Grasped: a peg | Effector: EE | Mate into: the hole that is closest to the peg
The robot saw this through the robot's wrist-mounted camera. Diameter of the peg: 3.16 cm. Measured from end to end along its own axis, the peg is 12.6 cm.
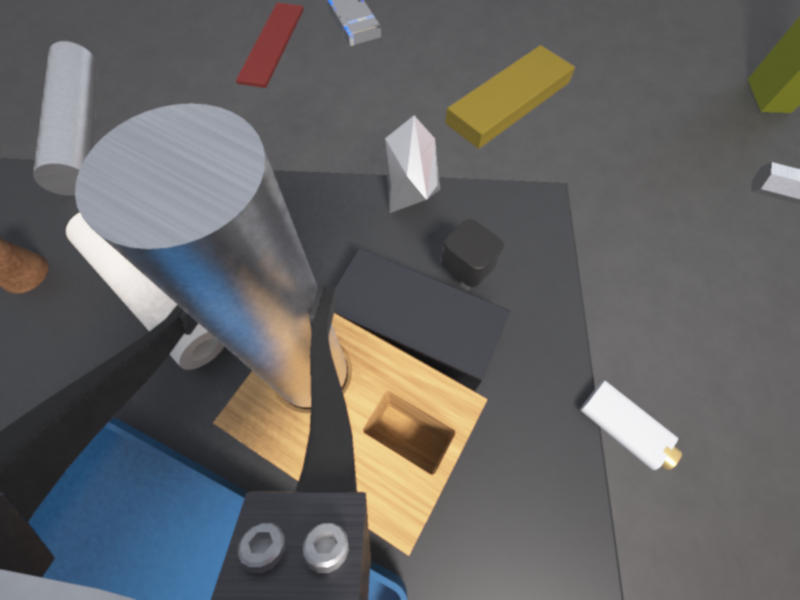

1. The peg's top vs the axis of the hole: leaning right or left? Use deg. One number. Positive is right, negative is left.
0.0
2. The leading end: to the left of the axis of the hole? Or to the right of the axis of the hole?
right
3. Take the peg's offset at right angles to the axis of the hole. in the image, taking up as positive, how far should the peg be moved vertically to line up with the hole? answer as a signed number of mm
+2.0 mm
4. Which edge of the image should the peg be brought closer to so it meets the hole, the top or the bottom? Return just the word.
top
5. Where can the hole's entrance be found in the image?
(311, 372)
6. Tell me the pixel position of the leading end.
(310, 370)
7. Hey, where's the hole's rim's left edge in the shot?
(275, 372)
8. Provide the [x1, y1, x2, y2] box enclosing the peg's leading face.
[274, 336, 346, 406]
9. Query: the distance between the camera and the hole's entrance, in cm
20.5 cm
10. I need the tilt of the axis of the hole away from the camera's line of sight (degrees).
19.1°
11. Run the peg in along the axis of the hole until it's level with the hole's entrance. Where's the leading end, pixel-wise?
(314, 376)
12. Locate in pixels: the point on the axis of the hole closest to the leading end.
(307, 366)
